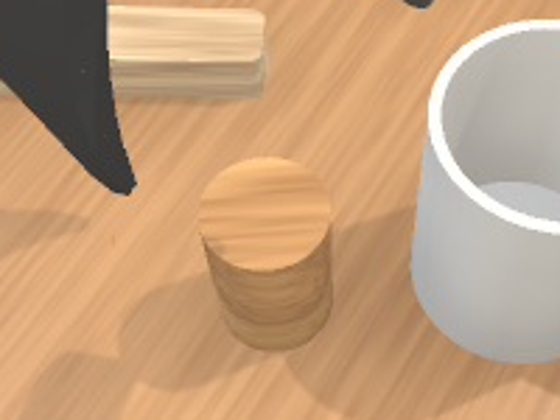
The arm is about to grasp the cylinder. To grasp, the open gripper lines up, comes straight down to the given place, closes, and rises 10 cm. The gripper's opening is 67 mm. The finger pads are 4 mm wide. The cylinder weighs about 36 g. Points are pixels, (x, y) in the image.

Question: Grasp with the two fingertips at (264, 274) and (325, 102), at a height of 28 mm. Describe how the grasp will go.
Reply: A finger hits the cylinder on the way in.
